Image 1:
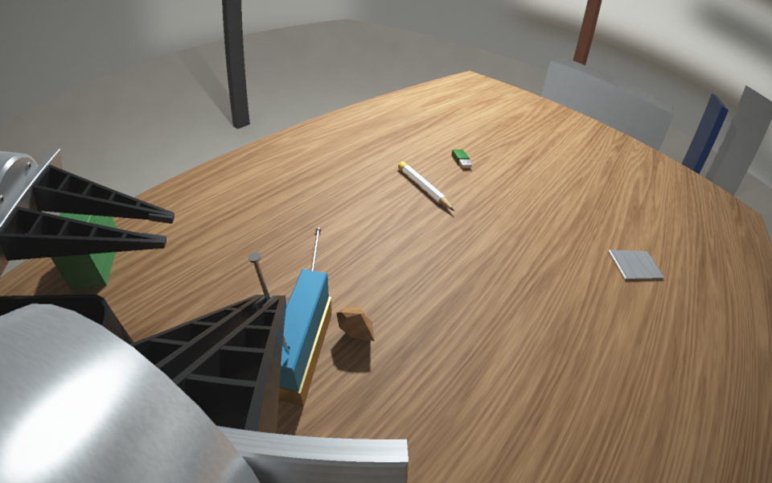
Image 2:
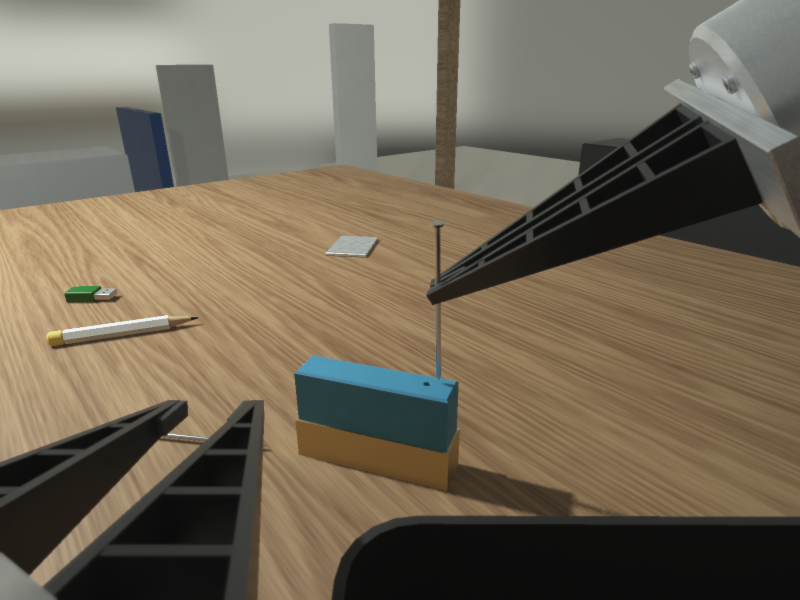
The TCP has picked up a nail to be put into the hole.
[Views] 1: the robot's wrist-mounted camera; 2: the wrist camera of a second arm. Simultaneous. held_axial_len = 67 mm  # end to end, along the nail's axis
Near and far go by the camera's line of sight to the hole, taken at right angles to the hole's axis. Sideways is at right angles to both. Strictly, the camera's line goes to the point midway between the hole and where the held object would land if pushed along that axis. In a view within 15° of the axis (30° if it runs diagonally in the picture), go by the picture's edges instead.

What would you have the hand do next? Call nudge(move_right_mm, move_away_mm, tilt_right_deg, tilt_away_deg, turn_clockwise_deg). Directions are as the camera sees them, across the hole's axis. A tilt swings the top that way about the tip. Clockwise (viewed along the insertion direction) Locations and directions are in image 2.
nudge(-4.7, -1.2, 2, 5, 0)
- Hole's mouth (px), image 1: [286, 348]
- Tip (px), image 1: [288, 355]
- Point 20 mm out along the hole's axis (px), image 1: [281, 325]
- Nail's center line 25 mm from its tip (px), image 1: [277, 325]
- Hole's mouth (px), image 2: [427, 383]
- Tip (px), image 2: [438, 380]
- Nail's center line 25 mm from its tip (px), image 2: [438, 327]
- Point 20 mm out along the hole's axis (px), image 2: [427, 340]
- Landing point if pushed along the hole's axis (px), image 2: [438, 382]
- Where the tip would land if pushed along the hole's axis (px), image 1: [289, 356]
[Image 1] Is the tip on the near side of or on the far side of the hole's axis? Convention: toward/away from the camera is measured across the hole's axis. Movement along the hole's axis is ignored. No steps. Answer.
Near side
